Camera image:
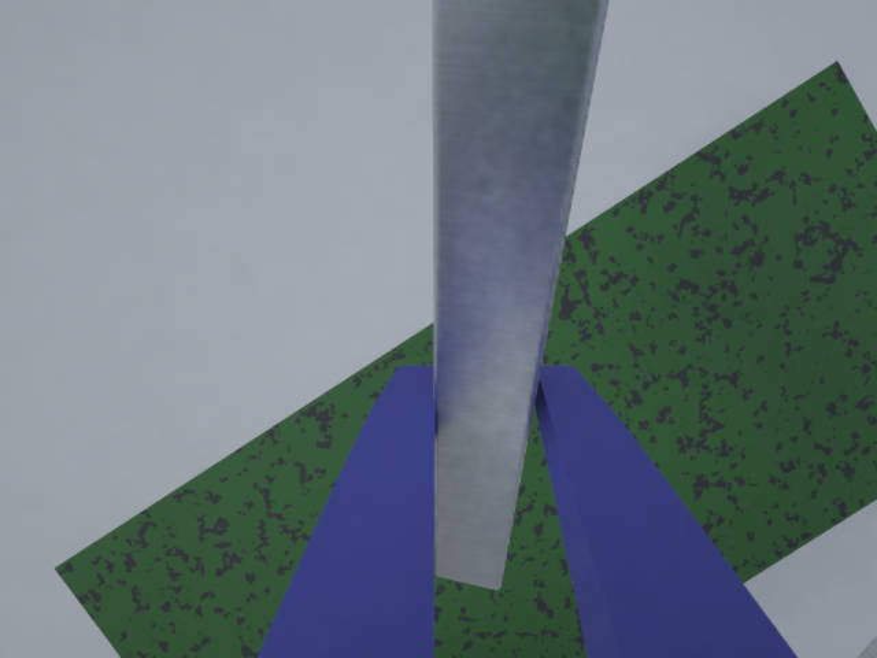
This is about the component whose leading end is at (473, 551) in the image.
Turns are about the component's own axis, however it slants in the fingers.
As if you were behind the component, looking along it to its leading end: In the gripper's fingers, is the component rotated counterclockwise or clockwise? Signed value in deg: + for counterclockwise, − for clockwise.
-13

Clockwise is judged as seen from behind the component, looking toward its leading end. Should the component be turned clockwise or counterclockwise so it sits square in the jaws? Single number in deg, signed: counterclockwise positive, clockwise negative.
13

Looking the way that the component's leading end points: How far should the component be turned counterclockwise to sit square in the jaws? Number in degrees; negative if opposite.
13
